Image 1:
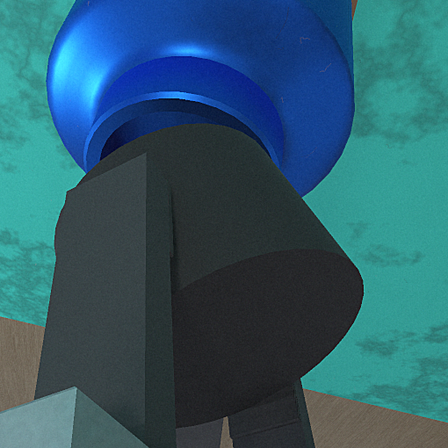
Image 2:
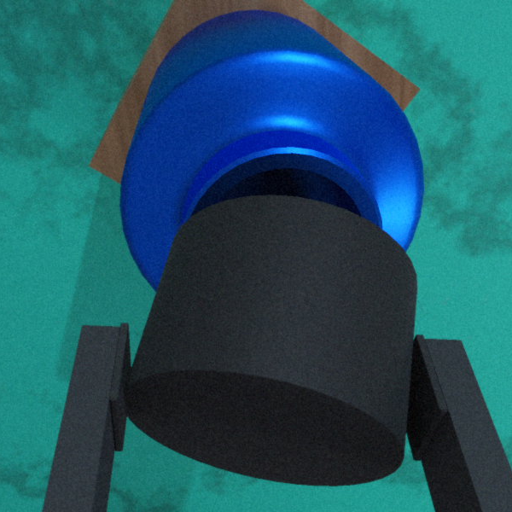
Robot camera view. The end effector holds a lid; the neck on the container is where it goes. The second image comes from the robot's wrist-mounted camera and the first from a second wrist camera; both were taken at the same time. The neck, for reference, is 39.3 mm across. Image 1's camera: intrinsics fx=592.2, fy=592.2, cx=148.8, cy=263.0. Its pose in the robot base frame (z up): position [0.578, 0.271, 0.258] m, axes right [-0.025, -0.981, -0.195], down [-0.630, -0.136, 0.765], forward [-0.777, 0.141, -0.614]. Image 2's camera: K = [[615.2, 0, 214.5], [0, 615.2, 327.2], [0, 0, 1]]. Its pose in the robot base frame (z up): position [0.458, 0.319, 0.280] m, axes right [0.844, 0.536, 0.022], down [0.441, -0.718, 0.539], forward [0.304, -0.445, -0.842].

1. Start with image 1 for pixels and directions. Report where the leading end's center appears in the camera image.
(168, 223)

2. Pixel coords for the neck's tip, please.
(178, 179)

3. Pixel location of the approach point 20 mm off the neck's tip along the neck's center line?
(160, 256)

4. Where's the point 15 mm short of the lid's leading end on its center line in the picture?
(199, 281)

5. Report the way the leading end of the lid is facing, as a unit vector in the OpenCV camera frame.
[-0.34, -0.70, 0.63]

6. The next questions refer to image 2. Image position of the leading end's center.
(289, 279)

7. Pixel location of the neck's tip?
(281, 250)

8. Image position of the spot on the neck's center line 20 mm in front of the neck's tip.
(295, 302)

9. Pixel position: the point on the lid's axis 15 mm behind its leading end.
(274, 353)

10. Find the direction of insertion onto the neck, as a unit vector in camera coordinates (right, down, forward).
[-0.02, -0.54, 0.84]

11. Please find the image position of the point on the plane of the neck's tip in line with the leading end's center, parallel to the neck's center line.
(281, 250)

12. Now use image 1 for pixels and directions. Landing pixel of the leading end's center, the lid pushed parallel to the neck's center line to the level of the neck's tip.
(178, 179)

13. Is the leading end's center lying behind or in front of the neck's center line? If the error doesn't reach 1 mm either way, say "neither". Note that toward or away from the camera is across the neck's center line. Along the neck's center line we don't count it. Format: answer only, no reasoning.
neither

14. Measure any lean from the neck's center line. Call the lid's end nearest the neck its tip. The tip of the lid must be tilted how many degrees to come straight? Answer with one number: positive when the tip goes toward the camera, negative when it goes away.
+8°

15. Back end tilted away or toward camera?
toward
